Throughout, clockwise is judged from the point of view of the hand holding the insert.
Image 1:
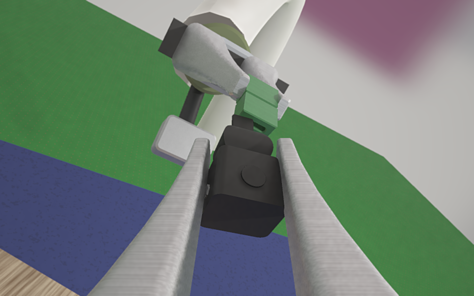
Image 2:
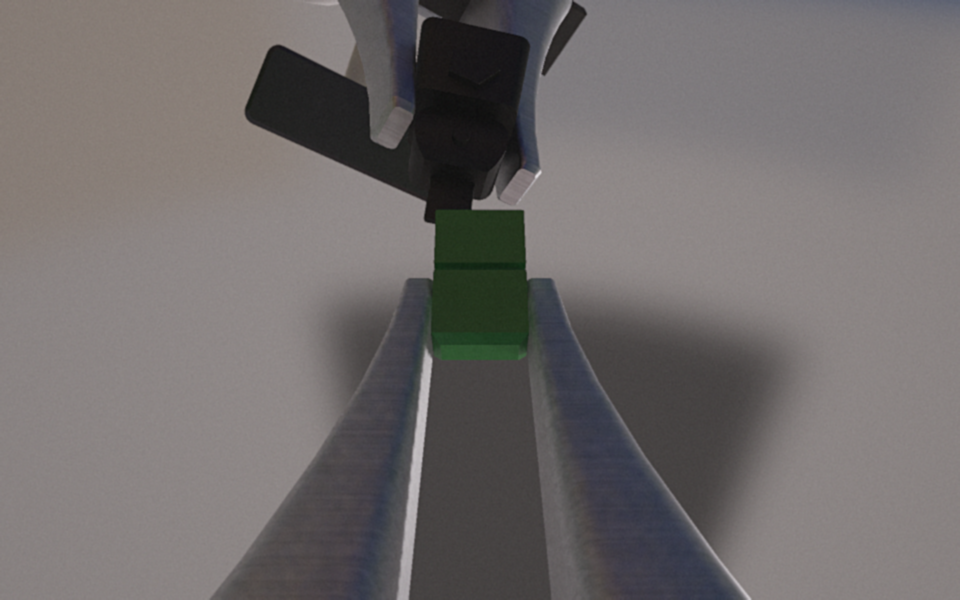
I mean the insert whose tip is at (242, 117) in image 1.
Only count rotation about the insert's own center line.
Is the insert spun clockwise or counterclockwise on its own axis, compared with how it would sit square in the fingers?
clockwise
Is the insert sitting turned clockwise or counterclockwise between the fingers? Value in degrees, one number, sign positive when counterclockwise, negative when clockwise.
-20.2
